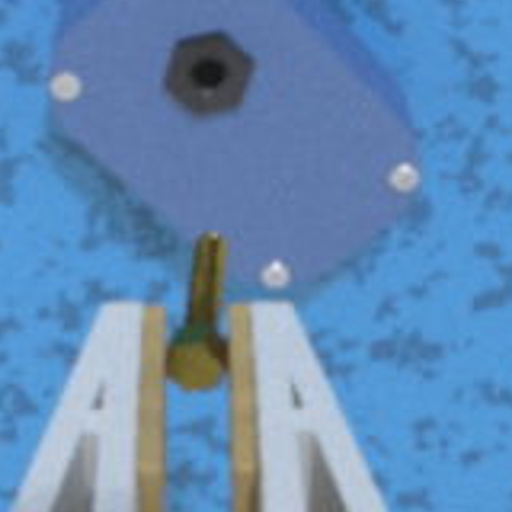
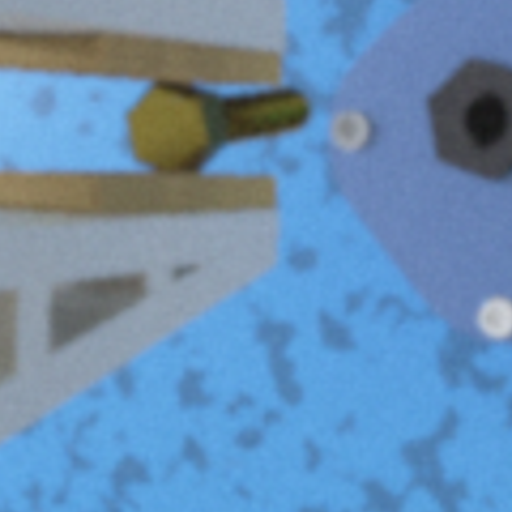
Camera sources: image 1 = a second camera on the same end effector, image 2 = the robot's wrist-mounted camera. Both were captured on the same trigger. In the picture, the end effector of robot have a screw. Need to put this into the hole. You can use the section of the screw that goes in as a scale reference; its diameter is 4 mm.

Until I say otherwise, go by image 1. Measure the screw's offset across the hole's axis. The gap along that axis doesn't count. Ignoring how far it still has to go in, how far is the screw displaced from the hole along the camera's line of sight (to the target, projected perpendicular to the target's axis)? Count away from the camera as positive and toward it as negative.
-0.7 mm
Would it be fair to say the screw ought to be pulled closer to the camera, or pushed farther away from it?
pushed
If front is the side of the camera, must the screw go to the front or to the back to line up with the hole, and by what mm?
To the back, 0.7 mm.
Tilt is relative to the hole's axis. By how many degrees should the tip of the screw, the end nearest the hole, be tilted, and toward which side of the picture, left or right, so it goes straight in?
5° to the left
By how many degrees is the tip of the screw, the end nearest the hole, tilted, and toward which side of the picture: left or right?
5° to the right
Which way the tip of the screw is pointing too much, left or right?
It points too much to the right.
